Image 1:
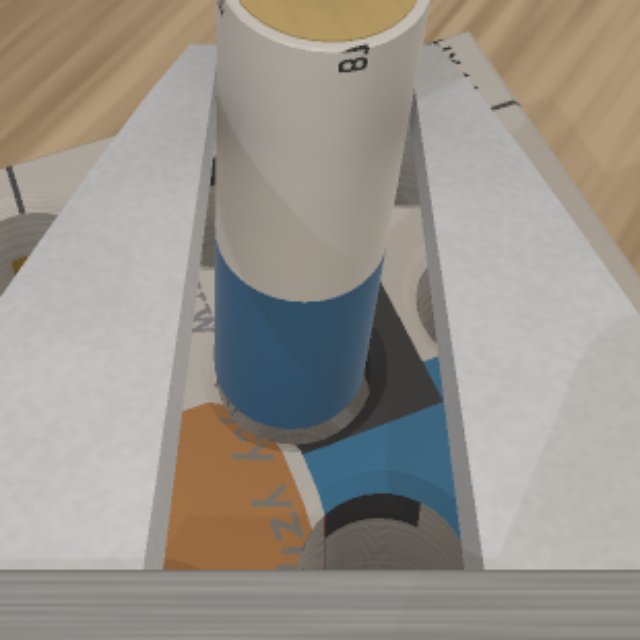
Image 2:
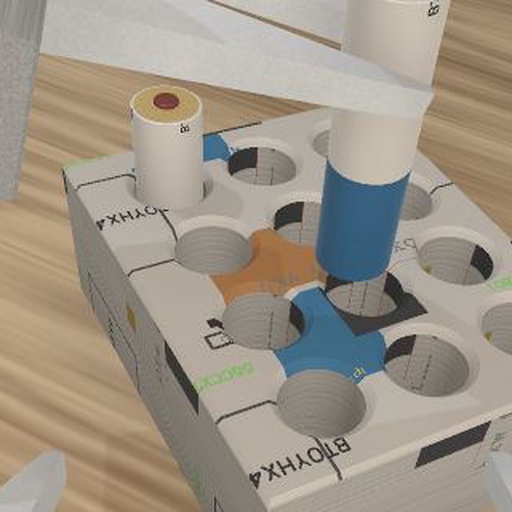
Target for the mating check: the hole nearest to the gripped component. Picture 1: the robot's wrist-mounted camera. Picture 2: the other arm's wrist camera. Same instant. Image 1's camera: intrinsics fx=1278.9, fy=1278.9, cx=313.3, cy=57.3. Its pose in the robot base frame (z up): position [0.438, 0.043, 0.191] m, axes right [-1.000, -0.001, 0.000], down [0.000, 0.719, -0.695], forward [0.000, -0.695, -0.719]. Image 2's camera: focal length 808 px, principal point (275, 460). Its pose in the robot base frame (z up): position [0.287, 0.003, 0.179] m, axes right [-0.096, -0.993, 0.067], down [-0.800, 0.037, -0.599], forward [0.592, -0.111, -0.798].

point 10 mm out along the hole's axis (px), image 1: (293, 322)

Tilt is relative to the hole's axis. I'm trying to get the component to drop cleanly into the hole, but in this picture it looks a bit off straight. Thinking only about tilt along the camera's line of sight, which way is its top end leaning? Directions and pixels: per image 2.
Toward the camera

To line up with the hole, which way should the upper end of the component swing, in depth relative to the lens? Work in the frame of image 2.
Away from the lens
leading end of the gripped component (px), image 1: (289, 361)
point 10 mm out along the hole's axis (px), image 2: (371, 251)
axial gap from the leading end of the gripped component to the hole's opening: 0.008 m
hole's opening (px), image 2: (365, 283)
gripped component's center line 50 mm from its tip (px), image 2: (387, 56)
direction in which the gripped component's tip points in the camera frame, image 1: [-0.06, 0.68, 0.73]
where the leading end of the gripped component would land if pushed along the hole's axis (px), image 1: (290, 395)
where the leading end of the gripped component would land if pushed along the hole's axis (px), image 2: (347, 282)
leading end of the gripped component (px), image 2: (352, 255)
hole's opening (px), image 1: (294, 364)
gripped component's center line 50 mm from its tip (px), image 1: (314, 88)

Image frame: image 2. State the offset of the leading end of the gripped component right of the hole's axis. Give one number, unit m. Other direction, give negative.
-0.004

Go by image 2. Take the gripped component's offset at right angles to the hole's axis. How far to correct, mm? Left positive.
-4 mm
